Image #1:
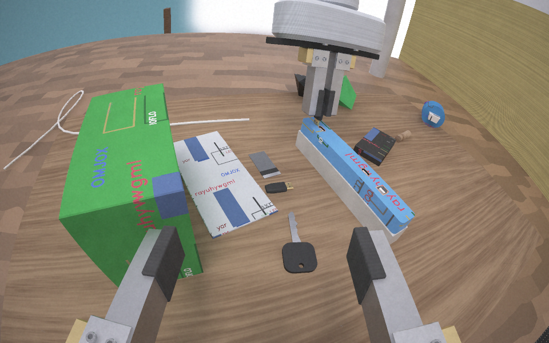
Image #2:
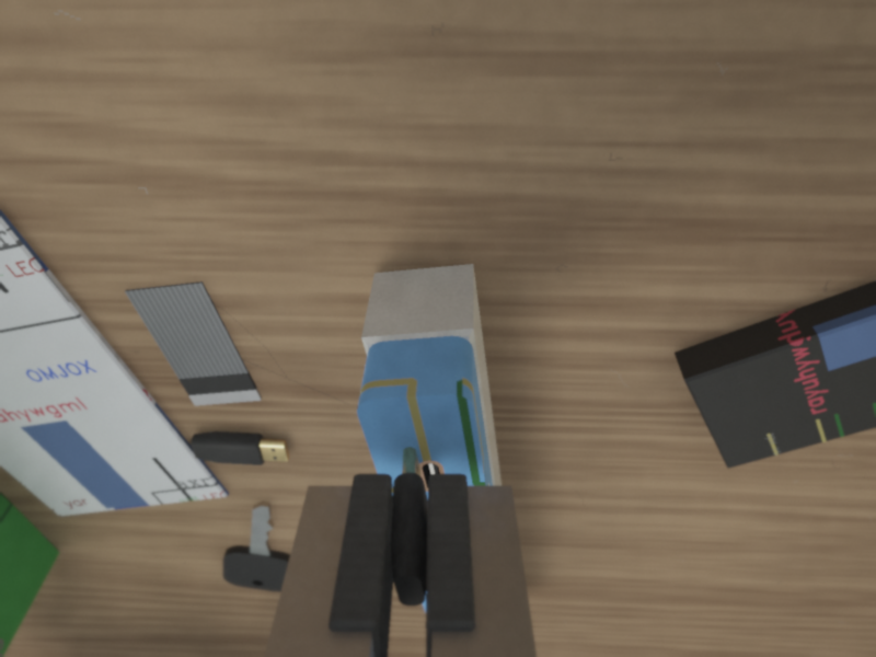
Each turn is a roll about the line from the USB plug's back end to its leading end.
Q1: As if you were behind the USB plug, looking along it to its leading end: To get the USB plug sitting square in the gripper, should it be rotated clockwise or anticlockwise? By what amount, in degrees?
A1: clockwise, 7 degrees

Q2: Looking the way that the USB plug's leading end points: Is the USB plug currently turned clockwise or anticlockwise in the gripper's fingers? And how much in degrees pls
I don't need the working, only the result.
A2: anticlockwise, 7 degrees
